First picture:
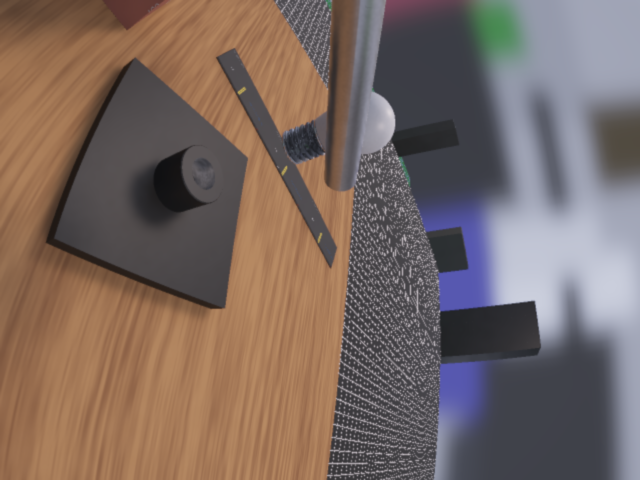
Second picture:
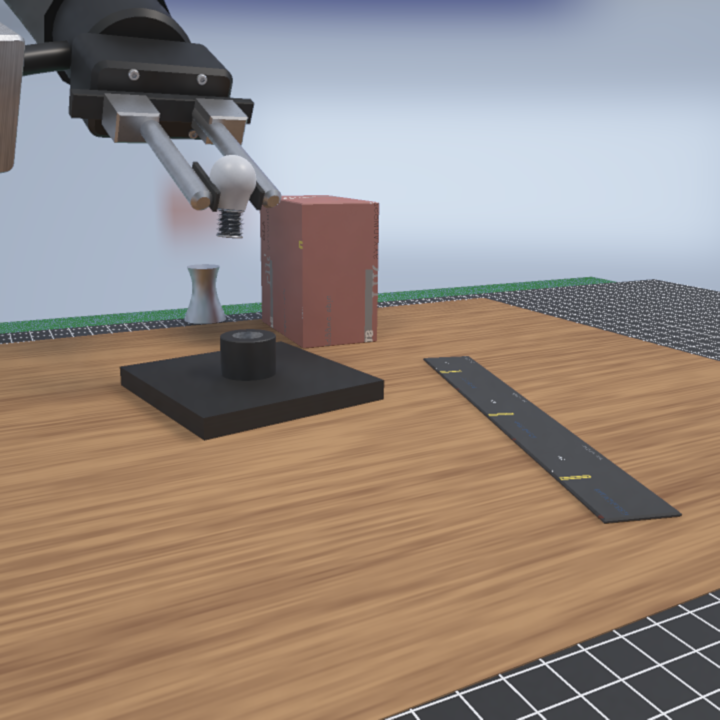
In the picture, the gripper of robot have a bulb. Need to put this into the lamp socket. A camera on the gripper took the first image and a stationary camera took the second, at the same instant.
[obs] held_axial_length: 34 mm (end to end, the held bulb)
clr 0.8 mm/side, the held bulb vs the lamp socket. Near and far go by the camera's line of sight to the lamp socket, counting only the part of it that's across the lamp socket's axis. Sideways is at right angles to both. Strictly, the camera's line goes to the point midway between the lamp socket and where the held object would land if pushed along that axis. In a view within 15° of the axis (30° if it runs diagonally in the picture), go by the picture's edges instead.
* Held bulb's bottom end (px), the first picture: (290, 148)
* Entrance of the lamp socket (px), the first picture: (203, 173)
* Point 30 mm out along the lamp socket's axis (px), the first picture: (264, 151)
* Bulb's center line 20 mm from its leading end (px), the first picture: (347, 127)
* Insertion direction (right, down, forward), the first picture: [-0.88, 0.13, 0.45]
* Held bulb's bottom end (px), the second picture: (229, 237)
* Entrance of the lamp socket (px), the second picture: (247, 335)
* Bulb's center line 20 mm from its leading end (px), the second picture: (232, 189)
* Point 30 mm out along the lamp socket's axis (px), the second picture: (246, 268)
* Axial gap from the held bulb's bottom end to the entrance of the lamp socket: 43 mm
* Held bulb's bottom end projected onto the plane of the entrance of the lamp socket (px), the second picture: (232, 335)
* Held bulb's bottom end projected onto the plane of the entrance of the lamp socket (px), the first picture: (194, 180)

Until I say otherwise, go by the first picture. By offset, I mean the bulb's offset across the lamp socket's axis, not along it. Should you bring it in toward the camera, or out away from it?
Out away from it

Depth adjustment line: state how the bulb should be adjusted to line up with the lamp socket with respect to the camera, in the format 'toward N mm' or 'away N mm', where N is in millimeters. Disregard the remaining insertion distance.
away 7 mm

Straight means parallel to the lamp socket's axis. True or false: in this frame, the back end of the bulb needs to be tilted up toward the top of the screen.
False

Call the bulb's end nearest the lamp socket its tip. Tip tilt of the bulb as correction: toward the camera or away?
As correction, the tip should be tilted 4.1° away from the camera.

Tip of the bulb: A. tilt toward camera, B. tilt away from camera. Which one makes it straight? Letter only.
B

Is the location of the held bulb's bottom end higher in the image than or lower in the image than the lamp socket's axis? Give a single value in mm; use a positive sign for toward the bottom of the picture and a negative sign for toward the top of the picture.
2

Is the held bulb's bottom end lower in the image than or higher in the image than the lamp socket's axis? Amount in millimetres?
2 mm lower
